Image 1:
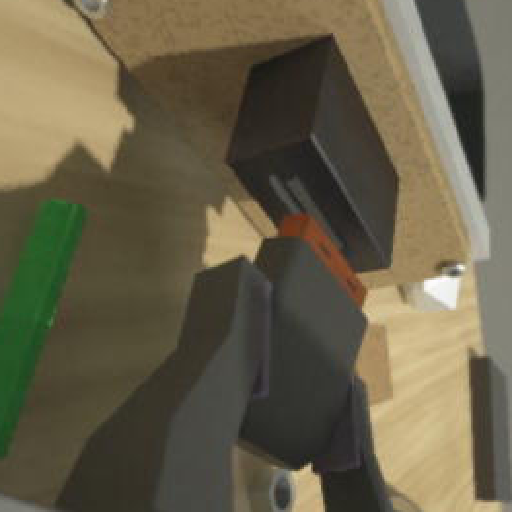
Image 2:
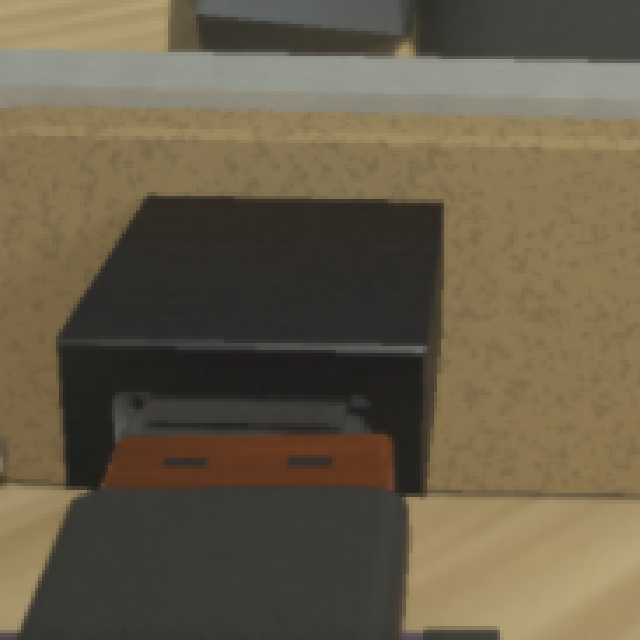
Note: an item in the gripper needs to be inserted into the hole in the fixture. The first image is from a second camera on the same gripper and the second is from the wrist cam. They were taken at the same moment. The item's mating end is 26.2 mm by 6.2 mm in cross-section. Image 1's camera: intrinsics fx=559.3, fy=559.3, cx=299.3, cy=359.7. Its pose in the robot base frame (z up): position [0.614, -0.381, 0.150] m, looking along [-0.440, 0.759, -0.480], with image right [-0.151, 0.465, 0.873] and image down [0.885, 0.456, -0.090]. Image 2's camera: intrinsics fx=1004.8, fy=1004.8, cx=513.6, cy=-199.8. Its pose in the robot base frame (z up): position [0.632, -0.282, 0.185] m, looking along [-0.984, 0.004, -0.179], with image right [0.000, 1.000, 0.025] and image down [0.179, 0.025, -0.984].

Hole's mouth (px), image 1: [314, 220]
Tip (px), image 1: [329, 256]
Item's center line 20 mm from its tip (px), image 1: [297, 347]
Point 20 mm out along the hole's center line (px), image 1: [299, 306]
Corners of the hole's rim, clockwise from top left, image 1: [266, 177], [298, 168], [356, 257], [328, 263]
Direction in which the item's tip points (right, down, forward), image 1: [0.31, -0.89, 0.33]
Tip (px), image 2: [258, 455]
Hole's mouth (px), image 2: [242, 422]
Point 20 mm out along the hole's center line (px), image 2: [179, 609]
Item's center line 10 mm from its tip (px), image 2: [232, 566]
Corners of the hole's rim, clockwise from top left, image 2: [112, 391], [370, 397], [370, 452], [115, 446]
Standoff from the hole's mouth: 6.8 mm
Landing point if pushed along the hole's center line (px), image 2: [274, 401]
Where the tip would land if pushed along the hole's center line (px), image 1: [333, 228]

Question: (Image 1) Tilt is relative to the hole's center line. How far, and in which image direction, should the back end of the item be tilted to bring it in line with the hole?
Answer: 9° to the right

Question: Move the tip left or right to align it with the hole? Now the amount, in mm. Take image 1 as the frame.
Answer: 3.9 mm left

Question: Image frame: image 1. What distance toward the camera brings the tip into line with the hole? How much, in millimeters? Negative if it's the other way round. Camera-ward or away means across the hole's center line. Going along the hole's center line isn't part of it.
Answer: 1.5

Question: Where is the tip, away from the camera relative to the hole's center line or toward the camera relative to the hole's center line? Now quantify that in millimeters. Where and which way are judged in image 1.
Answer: 1.5 mm away

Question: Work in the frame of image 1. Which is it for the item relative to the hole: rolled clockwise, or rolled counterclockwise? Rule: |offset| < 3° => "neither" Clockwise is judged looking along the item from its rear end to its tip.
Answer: neither

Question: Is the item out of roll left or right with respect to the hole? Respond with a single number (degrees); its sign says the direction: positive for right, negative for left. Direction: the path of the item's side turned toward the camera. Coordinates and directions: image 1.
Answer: -1

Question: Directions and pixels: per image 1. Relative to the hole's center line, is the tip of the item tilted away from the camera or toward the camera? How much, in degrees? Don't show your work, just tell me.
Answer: 7° toward

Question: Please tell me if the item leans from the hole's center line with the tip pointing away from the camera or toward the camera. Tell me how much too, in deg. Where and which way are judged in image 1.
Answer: 7° toward

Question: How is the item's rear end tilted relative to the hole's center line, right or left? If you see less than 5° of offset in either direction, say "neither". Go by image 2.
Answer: neither

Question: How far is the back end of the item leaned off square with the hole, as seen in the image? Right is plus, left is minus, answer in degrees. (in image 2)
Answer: 4°

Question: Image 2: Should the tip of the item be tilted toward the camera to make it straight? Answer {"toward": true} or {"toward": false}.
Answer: {"toward": false}

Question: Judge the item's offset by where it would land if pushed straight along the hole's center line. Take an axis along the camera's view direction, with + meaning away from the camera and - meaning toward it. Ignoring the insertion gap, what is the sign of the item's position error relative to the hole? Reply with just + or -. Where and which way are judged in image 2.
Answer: -

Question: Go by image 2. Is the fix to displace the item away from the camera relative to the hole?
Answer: Yes
